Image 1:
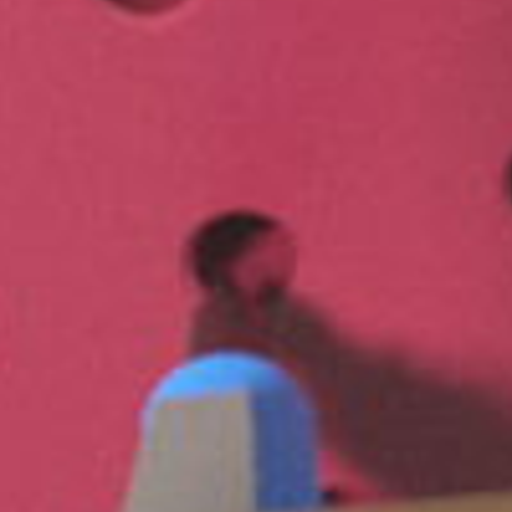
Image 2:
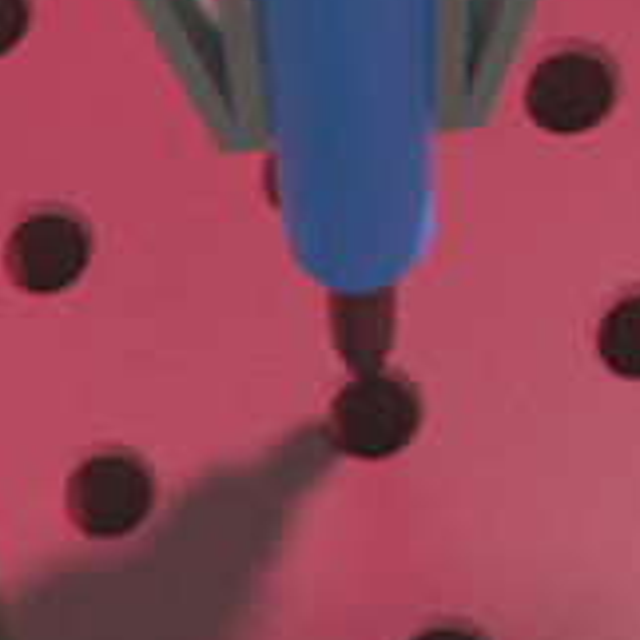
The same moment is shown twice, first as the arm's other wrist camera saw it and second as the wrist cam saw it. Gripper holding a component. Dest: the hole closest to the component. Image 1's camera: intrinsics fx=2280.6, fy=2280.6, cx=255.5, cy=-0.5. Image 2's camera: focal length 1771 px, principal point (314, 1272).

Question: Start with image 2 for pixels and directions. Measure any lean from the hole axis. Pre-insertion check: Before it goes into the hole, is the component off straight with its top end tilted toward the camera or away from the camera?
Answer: Its top end is tilted 3.8° toward the camera.
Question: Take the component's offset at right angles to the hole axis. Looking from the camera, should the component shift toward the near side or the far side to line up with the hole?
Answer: Near side
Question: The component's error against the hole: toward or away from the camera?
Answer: Away
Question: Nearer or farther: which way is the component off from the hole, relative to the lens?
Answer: Farther
